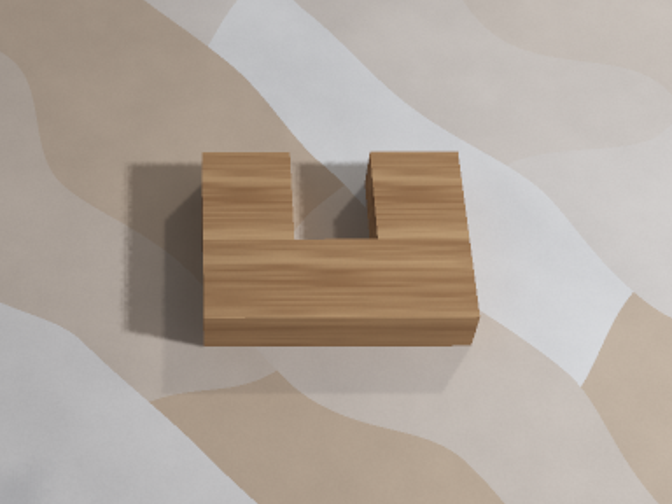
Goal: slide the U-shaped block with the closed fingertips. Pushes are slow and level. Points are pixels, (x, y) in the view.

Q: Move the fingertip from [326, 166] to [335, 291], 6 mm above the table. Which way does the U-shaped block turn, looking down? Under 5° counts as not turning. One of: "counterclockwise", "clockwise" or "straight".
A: straight
